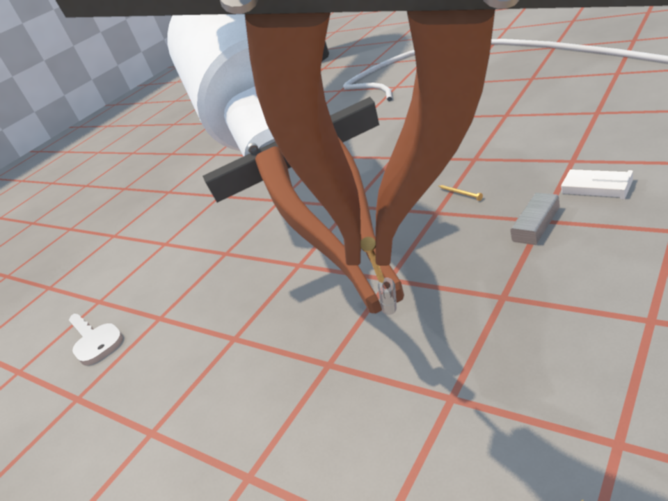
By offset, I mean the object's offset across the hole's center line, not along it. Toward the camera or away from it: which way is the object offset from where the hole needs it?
Toward
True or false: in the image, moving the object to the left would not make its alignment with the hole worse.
False
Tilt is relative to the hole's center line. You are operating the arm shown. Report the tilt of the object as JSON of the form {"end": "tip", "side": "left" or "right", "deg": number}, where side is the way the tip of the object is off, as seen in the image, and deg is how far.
{"end": "tip", "side": "right", "deg": 5}
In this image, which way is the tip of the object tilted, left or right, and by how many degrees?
Right, 5 degrees
